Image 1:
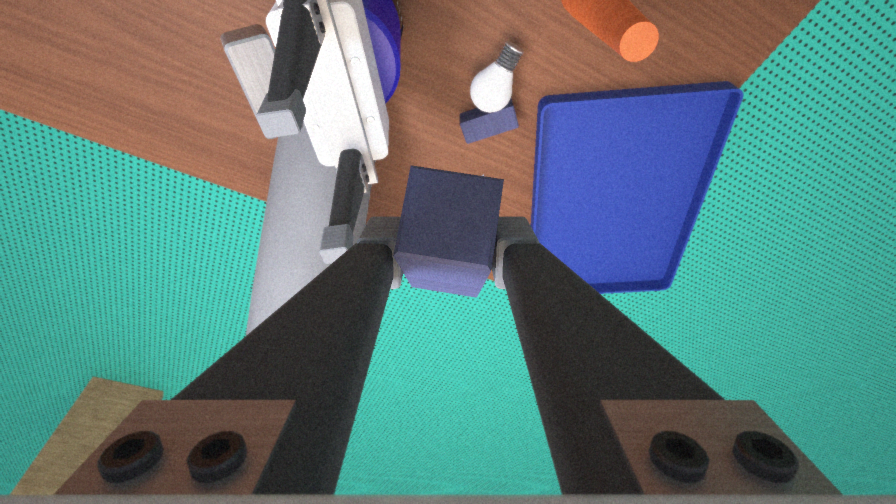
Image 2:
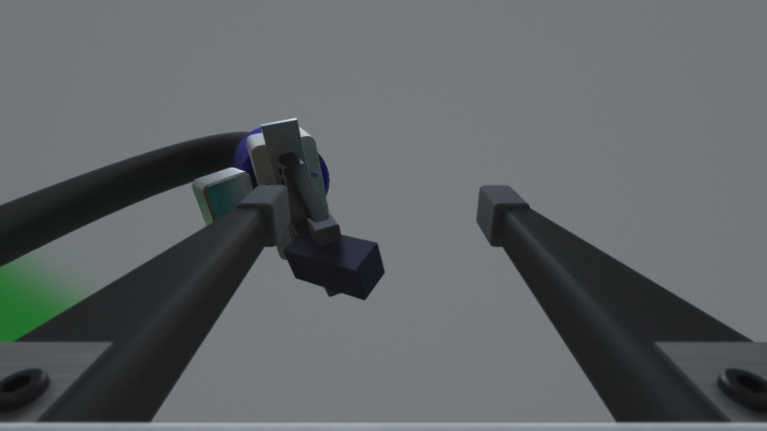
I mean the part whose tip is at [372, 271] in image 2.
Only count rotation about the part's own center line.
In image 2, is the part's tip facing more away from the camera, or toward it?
toward
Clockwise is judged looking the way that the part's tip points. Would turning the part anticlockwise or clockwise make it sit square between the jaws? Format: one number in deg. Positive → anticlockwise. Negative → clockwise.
9
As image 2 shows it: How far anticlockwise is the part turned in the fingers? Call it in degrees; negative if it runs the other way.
9
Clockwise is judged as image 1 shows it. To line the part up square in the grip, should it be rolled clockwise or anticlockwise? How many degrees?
9 deg anticlockwise
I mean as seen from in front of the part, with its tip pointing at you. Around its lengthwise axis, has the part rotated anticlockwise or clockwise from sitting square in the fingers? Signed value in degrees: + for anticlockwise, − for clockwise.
9
